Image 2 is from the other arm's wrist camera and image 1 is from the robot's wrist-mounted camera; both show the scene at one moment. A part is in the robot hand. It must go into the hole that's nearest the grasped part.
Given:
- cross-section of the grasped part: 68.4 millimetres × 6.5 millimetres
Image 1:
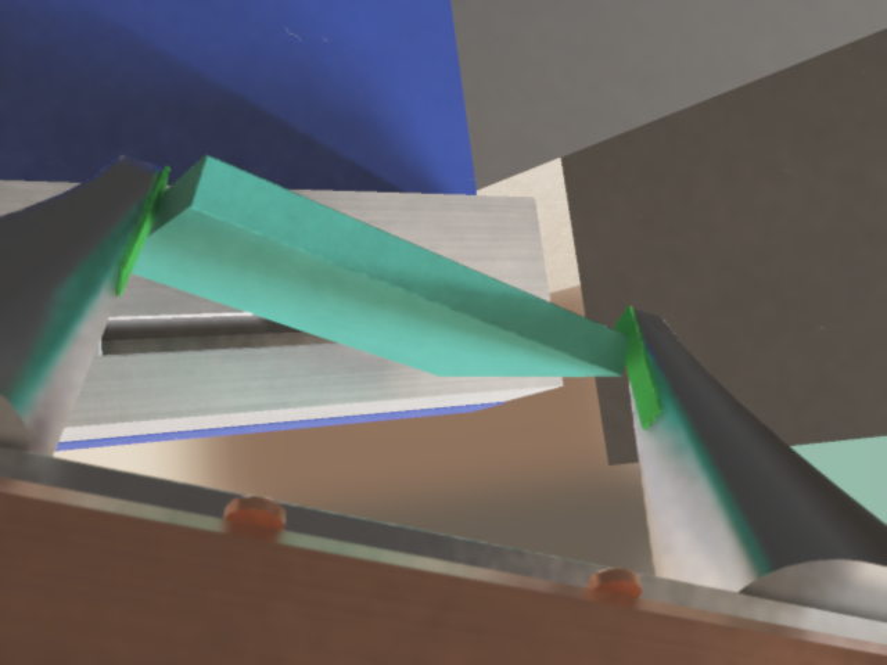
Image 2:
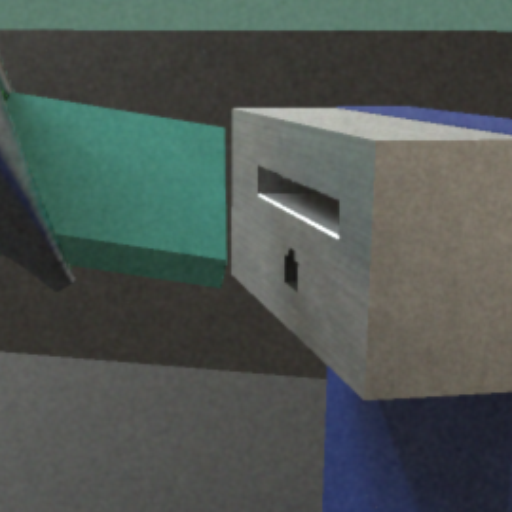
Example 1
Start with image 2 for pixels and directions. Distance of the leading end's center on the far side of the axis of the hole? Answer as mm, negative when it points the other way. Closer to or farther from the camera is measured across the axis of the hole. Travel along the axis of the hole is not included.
0
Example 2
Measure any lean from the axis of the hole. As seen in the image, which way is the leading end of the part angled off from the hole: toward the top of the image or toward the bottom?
bottom
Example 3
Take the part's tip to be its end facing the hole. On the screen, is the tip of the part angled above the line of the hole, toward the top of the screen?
No
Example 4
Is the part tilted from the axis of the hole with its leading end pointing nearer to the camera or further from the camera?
nearer
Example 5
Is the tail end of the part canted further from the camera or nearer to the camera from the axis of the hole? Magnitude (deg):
7 degrees further
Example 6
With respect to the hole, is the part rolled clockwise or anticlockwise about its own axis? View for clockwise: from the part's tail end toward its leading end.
clockwise
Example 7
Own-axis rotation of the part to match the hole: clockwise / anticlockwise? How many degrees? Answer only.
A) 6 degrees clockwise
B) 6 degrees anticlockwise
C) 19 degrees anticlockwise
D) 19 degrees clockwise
C
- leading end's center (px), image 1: [297, 311]
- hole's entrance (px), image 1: [279, 329]
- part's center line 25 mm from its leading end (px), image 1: [354, 300]
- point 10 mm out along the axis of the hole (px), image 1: [290, 319]
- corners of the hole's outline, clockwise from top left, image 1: [99, 319], [428, 308], [432, 338], [101, 354]
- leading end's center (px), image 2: [223, 199]
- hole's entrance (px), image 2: [292, 197]
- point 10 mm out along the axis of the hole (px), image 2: [250, 198]
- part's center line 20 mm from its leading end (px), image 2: [135, 184]
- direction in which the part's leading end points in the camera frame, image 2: [0.98, 0.14, 0.10]
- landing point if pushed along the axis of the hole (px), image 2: [292, 197]
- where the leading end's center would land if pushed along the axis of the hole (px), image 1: [279, 329]
